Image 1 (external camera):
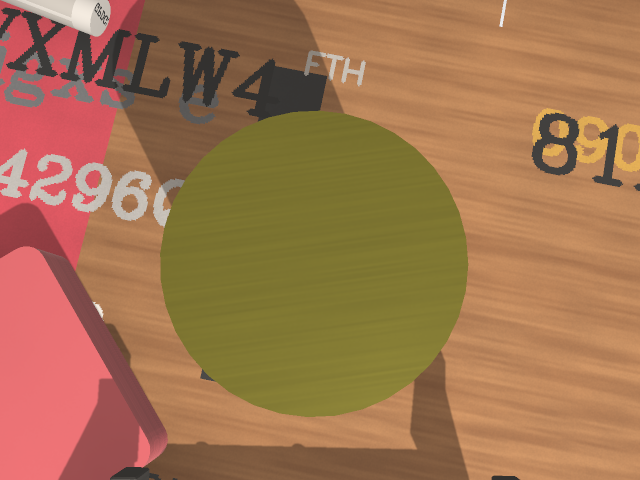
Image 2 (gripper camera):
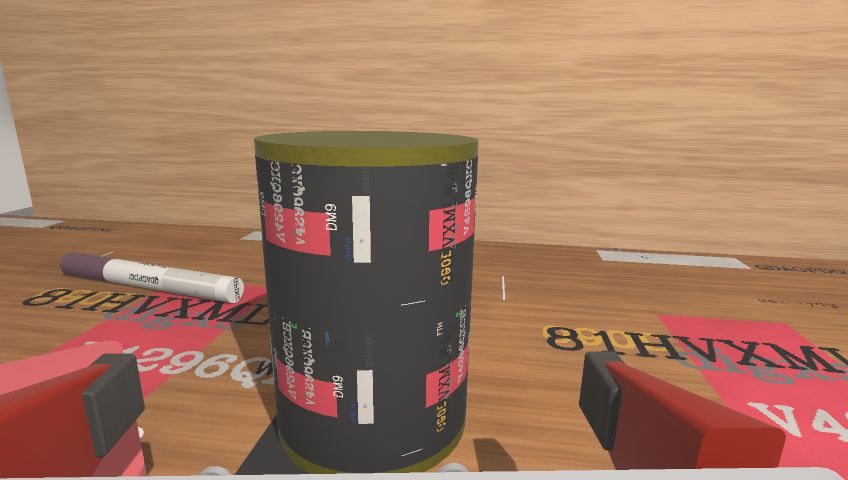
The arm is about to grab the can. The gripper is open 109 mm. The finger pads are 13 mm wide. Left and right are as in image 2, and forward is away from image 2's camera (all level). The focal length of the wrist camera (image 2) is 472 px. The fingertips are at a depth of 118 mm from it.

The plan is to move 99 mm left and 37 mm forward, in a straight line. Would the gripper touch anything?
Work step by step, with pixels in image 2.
Path of the gripper's tip: [365, 380] to [73, 311]
Height above the table: 55 mm to 55 mm
After 62 mm, a finger hits the can at [363, 355].
Answer: Yes.

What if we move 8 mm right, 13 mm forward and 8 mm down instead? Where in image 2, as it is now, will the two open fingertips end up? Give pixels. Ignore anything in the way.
[203, 382] and [592, 379]
